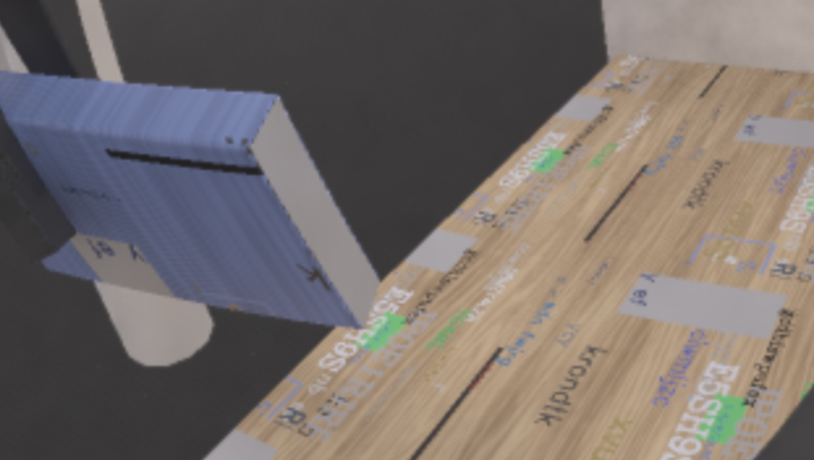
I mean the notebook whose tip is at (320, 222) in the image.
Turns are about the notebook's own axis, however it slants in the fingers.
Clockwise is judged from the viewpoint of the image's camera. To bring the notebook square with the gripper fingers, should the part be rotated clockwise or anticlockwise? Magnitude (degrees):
clockwise, 18 degrees
